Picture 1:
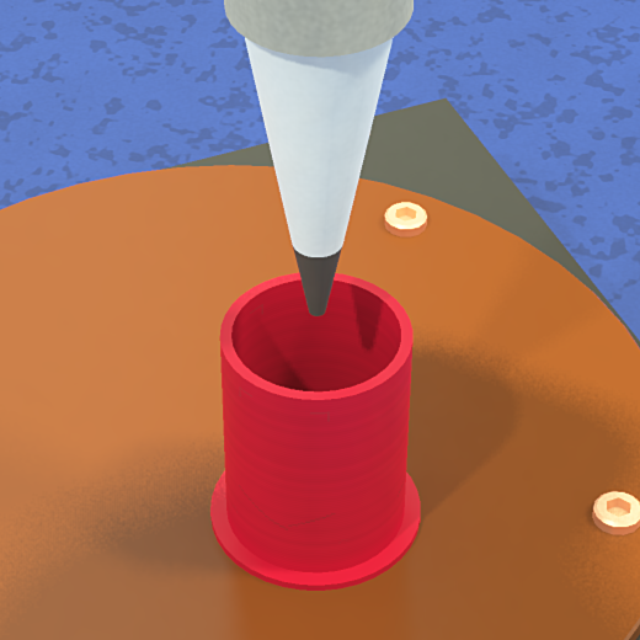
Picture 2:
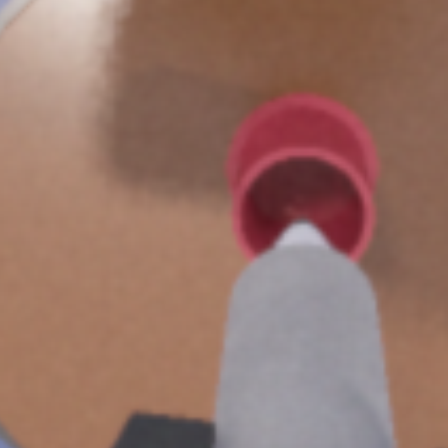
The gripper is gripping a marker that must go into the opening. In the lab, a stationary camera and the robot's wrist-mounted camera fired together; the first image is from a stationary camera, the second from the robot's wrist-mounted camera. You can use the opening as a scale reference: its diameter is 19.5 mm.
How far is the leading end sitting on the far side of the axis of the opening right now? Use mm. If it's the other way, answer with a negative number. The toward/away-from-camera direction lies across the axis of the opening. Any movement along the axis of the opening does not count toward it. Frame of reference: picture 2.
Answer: 0
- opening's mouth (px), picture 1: [316, 333]
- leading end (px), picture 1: [317, 310]
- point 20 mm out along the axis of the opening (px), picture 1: [317, 194]
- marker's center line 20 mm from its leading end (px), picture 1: [318, 167]
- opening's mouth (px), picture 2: [302, 217]
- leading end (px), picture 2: [302, 223]
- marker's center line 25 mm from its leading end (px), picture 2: [302, 275]
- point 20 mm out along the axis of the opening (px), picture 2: [303, 256]
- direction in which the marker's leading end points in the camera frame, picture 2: [-0.01, -0.38, 0.92]
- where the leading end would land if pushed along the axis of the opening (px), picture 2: [302, 216]
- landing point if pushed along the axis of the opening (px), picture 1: [317, 333]
